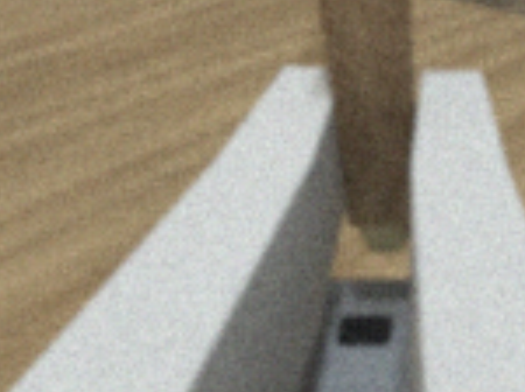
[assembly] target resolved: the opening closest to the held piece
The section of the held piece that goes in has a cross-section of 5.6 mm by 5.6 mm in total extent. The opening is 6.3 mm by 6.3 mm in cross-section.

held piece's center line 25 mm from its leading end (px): (369, 34)
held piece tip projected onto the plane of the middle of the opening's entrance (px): (391, 308)
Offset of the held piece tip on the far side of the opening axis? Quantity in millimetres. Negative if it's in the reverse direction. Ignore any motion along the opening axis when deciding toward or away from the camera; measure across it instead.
4.2
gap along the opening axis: 8.3 mm
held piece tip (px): (389, 246)
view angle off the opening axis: 56°
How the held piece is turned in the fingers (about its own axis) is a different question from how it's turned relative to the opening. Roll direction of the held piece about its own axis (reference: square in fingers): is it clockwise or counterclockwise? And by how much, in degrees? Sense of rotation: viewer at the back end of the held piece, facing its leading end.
Can't tell exactly from this view: somewhere between 7° clockwise and 23° counterclockwise. I'd look again from closer, or from another side.
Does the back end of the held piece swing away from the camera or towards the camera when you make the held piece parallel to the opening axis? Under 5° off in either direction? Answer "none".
none
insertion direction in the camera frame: [0.01, 0.92, 0.39]
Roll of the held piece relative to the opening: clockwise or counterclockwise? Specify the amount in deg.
Unclear from this view: somewhere between 16° clockwise and 14° counterclockwise. A closer look or another angle would help.
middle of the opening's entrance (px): (365, 330)
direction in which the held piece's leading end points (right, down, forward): [0.06, 0.93, 0.36]
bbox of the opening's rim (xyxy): [334, 314, 395, 346]
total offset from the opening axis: 5.3 mm
